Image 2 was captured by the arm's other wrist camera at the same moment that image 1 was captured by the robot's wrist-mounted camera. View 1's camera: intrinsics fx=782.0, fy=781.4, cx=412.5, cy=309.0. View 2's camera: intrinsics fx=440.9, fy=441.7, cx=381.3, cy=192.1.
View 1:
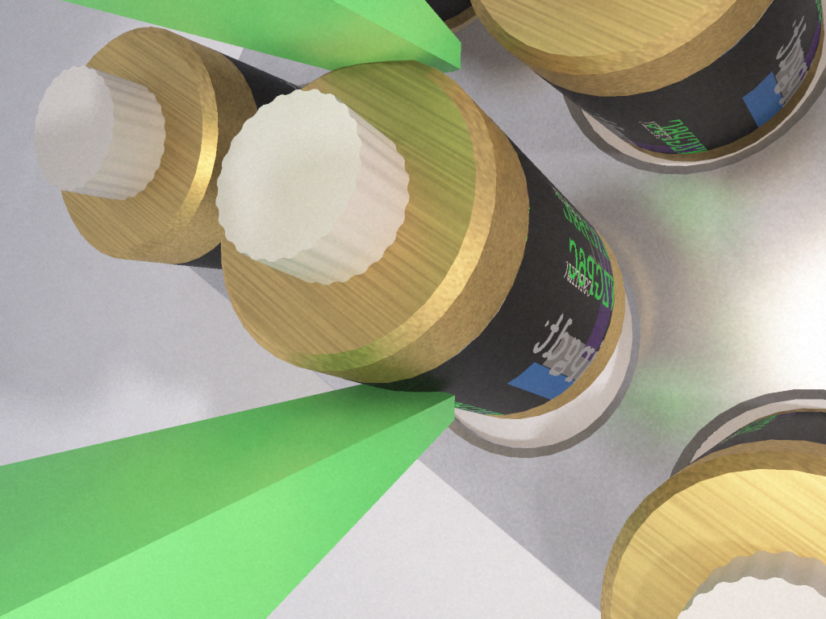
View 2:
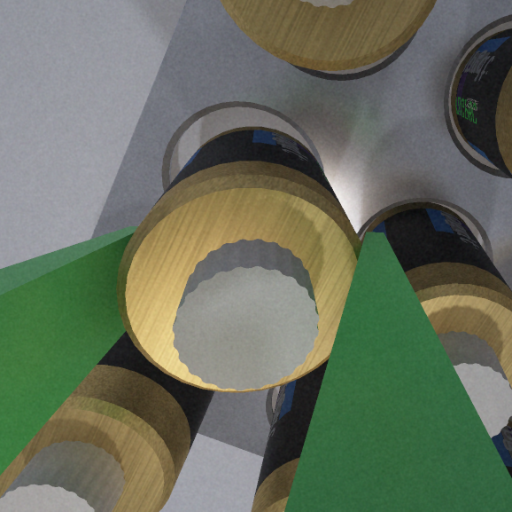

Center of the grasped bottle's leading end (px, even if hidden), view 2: (256, 195)
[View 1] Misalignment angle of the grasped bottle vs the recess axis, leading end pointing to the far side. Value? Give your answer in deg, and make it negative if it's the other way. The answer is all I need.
0
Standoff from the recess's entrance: 5.6 mm
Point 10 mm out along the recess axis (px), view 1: (496, 332)
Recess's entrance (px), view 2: (244, 183)
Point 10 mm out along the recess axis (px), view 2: (237, 191)
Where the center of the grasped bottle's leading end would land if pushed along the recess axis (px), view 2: (259, 190)
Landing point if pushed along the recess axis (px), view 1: (528, 311)
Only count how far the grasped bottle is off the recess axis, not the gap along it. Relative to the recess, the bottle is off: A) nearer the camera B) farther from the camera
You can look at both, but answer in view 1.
A
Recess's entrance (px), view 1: (514, 332)
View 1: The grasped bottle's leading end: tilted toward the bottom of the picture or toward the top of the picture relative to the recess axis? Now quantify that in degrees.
Down, 11 degrees
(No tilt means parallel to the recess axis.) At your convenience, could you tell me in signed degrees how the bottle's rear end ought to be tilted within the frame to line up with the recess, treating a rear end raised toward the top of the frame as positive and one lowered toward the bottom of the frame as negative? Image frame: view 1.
-11°
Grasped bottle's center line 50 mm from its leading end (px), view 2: (253, 255)
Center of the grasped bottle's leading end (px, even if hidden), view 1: (518, 310)
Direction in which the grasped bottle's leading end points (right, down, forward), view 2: [-0.25, -0.27, 0.93]
